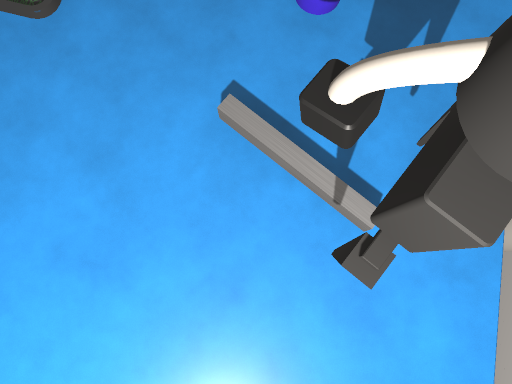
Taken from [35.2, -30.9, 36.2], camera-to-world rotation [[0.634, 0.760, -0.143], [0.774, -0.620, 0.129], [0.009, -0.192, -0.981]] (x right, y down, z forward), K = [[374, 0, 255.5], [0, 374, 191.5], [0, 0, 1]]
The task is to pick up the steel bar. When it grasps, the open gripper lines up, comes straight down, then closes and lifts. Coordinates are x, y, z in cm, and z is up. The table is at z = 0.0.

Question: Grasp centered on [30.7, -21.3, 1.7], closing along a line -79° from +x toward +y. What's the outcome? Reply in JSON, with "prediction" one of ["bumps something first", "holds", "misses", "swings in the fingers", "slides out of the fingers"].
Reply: {"prediction": "holds"}
